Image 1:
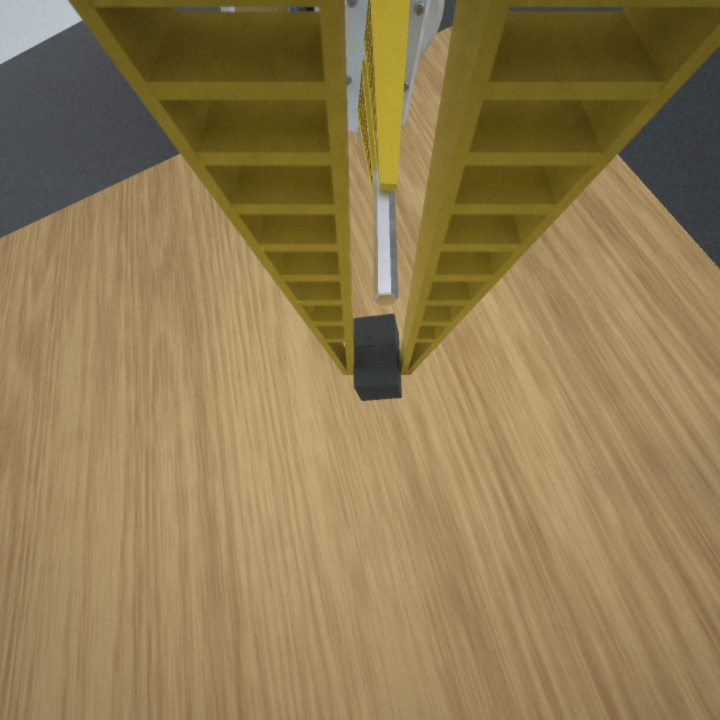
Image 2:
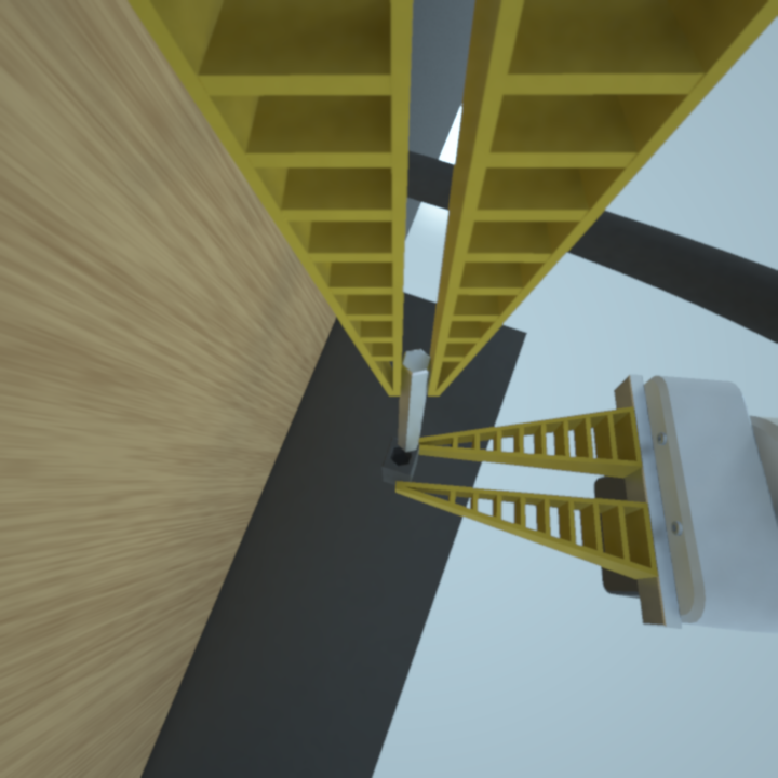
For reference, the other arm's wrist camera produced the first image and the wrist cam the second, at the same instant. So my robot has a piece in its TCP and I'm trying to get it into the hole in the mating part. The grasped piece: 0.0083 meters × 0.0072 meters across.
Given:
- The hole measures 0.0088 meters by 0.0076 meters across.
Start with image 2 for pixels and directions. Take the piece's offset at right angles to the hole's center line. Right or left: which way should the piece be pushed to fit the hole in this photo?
It should be pushed to the left.
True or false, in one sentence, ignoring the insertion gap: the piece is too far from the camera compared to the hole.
True, it is too far from the camera.
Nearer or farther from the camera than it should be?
farther
